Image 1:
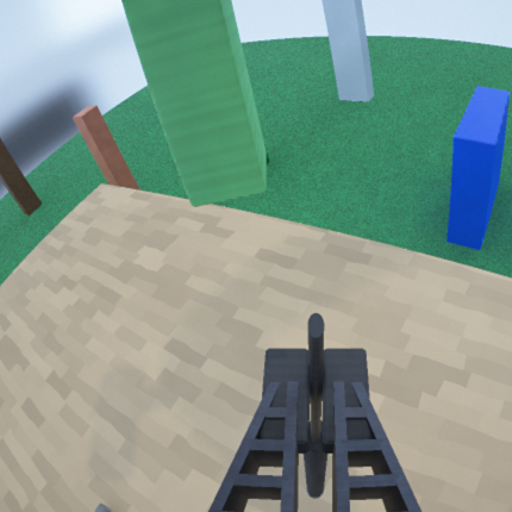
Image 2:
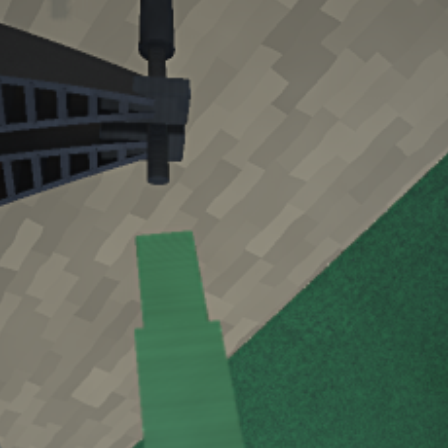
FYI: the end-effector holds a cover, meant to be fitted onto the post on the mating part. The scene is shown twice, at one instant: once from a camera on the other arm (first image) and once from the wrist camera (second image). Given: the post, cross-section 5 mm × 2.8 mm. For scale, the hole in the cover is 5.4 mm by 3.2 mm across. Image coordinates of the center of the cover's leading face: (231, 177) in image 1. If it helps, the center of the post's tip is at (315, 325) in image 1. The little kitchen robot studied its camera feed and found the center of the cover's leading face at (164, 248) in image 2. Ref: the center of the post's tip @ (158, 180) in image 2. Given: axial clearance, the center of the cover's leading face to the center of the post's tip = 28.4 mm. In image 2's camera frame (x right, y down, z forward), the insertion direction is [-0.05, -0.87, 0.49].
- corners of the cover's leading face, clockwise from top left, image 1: (203, 164), (266, 151), (266, 193), (191, 209)
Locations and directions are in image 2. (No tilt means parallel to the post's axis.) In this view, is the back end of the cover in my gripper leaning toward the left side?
No
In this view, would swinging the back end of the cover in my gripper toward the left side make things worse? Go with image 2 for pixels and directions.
No
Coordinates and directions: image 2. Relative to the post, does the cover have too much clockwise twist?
No.
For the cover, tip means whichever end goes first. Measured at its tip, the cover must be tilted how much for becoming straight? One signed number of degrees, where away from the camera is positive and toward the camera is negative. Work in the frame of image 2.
-7°
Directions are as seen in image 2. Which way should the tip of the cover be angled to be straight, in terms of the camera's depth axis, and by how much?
Toward the camera, 7°
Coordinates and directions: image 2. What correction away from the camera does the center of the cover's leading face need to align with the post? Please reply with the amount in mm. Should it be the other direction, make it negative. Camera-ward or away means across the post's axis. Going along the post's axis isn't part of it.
9.5
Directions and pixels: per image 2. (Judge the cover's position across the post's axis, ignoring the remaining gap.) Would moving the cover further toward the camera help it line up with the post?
No
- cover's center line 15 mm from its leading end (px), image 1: (195, 51)
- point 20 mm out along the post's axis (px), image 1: (315, 232)
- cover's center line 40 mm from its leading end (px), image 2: (190, 435)
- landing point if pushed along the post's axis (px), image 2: (162, 148)
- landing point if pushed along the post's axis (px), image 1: (258, 323)
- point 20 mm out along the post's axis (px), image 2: (159, 247)
